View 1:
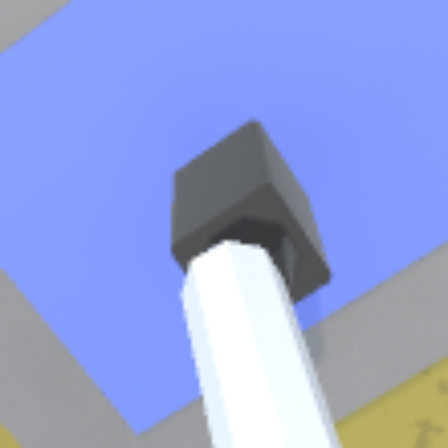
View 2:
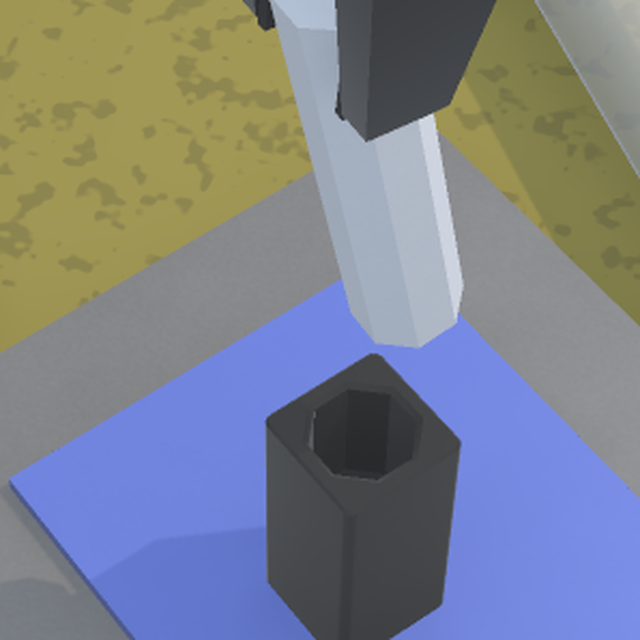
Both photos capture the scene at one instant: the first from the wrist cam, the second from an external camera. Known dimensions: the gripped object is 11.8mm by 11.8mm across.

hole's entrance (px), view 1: (252, 264)
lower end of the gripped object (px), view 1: (232, 286)
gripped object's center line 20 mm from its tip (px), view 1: (256, 375)
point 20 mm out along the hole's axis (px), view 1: (259, 317)
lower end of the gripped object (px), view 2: (406, 299)
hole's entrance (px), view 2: (362, 430)
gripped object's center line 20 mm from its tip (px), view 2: (386, 204)
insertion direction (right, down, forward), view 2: [0.07, 0.55, 0.83]
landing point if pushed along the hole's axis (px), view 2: (399, 404)
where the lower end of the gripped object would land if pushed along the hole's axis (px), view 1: (227, 233)

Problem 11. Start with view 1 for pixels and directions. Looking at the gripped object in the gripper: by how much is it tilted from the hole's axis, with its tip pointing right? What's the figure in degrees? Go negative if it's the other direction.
-4.9

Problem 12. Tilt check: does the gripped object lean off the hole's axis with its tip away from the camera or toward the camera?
toward

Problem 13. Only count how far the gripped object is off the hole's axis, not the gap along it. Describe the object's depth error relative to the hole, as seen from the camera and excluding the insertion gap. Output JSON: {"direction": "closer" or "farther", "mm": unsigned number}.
{"direction": "closer", "mm": 5}

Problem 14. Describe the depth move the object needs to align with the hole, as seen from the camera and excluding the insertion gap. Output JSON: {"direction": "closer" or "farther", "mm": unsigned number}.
{"direction": "farther", "mm": 5}
